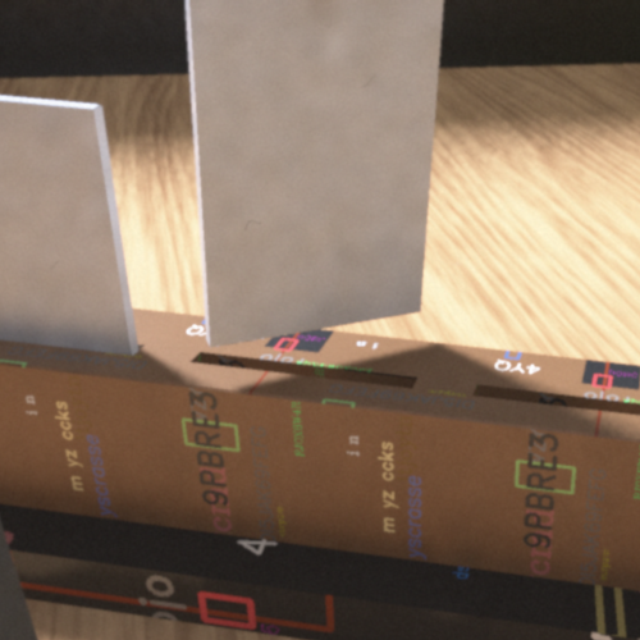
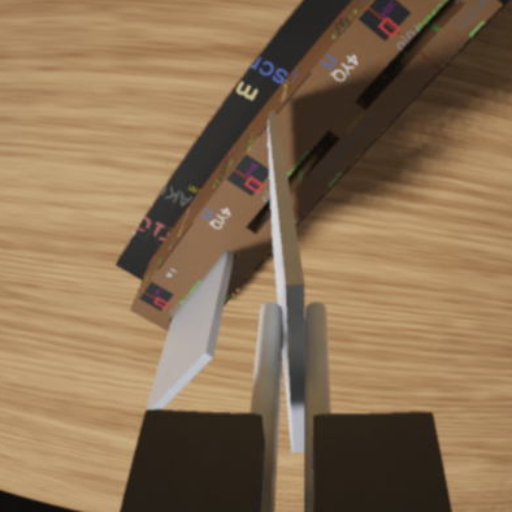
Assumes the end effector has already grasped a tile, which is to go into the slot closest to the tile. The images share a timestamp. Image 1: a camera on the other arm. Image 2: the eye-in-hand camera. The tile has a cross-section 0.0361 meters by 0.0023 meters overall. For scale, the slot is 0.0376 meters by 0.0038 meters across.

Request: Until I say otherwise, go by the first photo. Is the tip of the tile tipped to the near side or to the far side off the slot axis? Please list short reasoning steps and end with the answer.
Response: If it were straight, the tile would be seen about 64° from end-on
It's seen about 58° from end-on
Its back end leans 64 - 58 = 6° to the near side, so its tip points to the far side
Answer: far side
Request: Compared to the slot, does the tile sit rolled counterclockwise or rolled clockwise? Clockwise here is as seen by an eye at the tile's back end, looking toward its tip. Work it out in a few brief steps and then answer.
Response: Across its tip, its midline runs from (208, 344) to (418, 309)
Matched to the slot, that would run from (214, 306) to (424, 346)
So it's rolled about 38° counterclockwise
Answer: counterclockwise
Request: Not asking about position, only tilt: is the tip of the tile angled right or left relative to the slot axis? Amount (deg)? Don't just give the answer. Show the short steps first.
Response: Tip at (318, 326)
50 mm back along its center line: (321, 22)
If it were straight, that would be at (301, 14)
The difference has a component of 18.7 px right
At about 7.21 px/mm, that's 18.7 / 7.21 = 2.6 mm
Its back end leans asin(2.6 / 50) = 3° that way, so its tip points left
Answer: left, 3 degrees
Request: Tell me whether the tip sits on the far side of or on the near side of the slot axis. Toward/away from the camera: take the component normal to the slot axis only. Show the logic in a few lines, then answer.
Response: The first photo: tip at (318, 326), slot at (303, 369)
The second photo: tip at (274, 180), slot at (290, 184)
Let g be the gap along the axis, d the offset away from the first photo's camera, and s the offset to the right in the first photo
s ≈ 2.8 mm
In the first photo it looks 7.1 mm out along the axis: 0.88 g + 0.48 d = 7.1
In the second photo it looks -4.1 mm across the axis (right is positive): -0.98 d + 0.22 s = -4.1
Solving: g = 5.4 mm, d = 4.8 mm
Answer: far side
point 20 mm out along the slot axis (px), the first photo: (296, 257)
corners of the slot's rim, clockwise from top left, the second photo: (328, 130), (340, 138), (256, 234), (245, 227)
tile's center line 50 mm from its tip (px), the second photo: (288, 305)
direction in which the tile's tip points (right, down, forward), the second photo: [-0.09, -0.57, 0.81]
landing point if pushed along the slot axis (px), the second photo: (275, 171)
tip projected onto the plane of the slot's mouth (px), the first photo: (320, 354)
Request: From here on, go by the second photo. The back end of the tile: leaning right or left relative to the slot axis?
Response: right
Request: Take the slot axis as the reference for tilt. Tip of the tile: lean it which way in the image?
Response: Right
